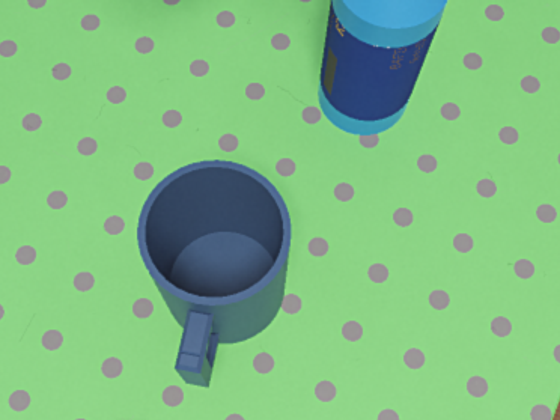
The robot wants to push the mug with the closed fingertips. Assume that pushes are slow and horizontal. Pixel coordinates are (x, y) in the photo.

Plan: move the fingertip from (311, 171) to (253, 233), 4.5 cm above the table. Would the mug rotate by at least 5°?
No.
